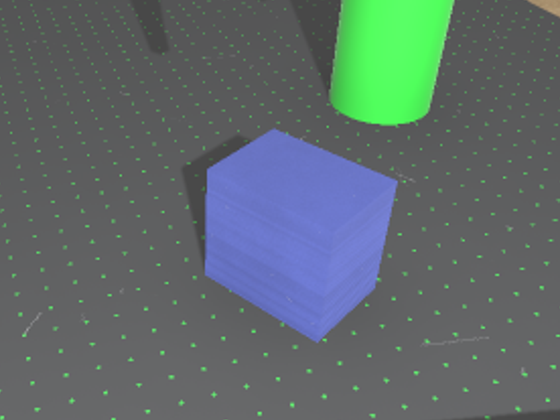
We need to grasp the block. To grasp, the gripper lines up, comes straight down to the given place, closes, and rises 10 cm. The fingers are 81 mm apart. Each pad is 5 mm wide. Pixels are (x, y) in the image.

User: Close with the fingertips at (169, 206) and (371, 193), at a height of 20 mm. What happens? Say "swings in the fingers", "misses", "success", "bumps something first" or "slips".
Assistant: slips
